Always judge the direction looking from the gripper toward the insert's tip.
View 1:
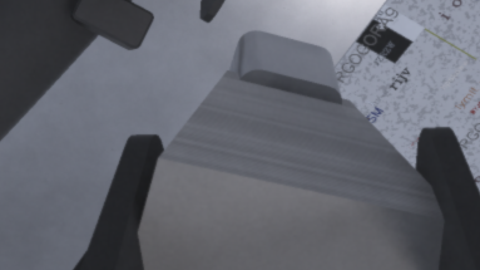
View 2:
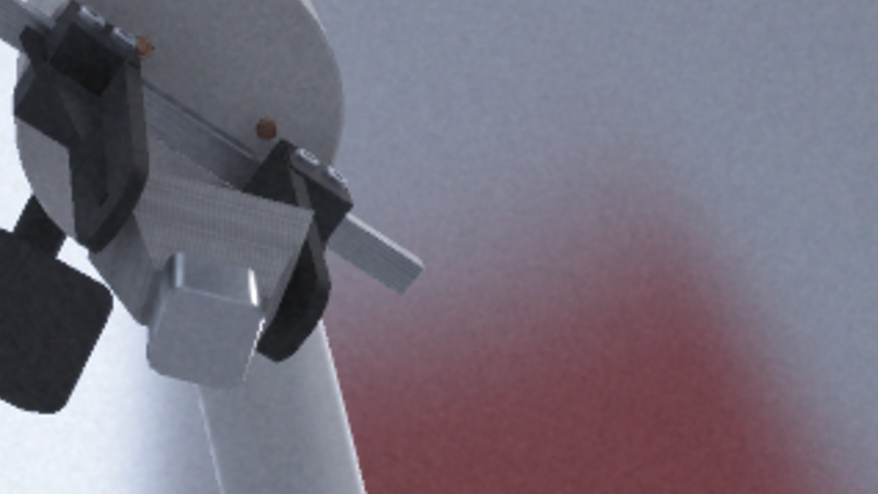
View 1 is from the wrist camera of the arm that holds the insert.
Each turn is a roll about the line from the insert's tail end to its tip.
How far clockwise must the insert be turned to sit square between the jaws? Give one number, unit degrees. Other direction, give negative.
-19
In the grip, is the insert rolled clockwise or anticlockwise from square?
Clockwise
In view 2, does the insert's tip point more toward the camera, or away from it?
Toward
